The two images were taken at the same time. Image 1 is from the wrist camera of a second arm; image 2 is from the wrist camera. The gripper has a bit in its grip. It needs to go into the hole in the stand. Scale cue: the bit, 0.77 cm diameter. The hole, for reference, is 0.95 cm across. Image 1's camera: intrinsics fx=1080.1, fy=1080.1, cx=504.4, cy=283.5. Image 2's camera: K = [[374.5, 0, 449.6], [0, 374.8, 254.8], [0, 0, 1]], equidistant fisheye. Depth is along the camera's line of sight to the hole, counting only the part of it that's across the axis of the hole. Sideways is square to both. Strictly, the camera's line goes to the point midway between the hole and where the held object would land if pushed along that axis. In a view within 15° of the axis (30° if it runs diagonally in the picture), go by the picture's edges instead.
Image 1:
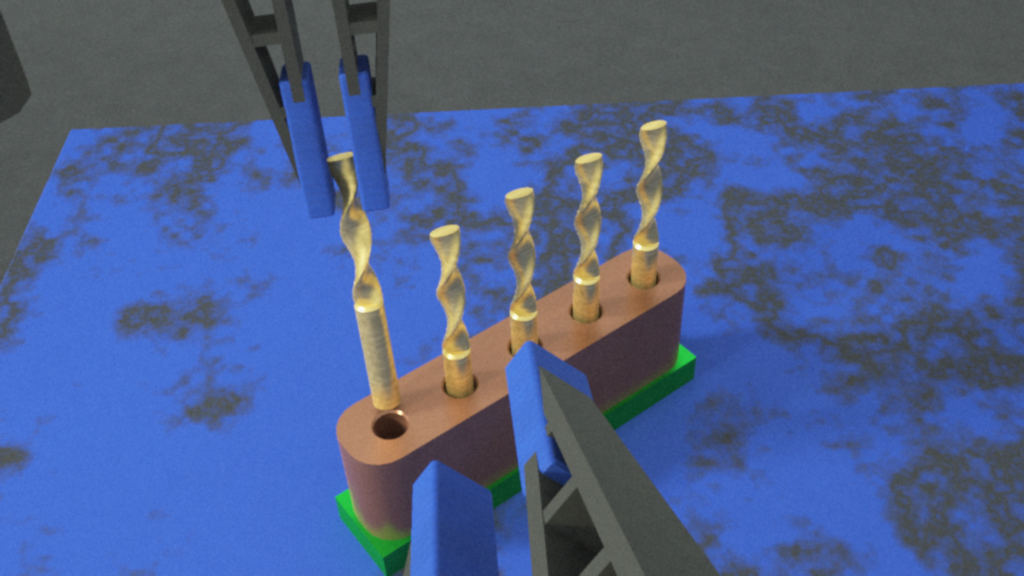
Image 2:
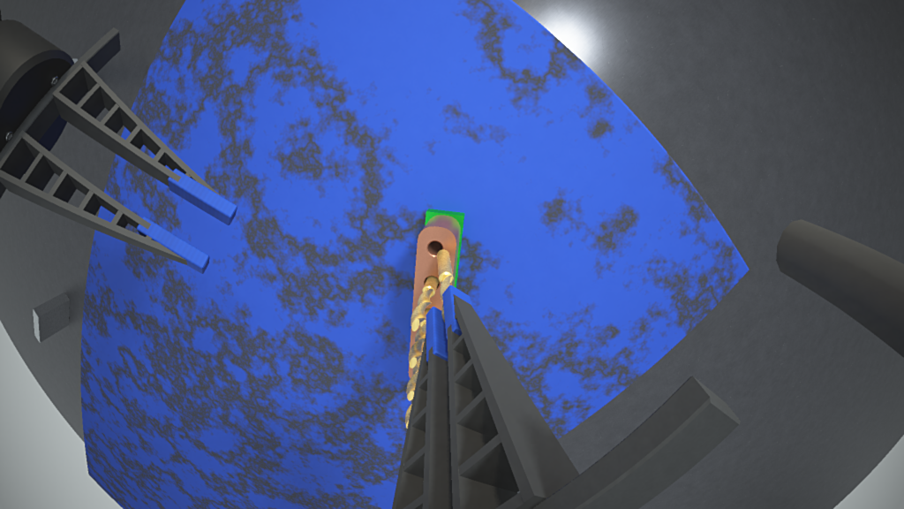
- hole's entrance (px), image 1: (390, 424)
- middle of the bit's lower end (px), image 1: (387, 403)
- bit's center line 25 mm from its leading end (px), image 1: (373, 329)
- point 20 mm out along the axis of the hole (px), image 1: (382, 375)
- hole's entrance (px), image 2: (435, 248)
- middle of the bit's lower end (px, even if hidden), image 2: (443, 255)
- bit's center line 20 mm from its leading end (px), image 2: (444, 268)
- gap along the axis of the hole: 2 mm
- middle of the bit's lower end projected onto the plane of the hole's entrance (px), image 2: (443, 254)
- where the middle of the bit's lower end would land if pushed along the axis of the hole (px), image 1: (388, 407)
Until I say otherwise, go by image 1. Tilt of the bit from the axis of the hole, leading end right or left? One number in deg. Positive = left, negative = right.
-1
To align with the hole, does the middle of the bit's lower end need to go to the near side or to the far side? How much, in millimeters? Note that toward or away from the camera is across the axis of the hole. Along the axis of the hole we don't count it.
6 mm to the near side
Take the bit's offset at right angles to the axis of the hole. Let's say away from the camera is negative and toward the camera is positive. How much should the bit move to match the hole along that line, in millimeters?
+6 mm
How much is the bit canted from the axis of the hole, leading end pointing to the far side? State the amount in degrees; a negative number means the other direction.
-10
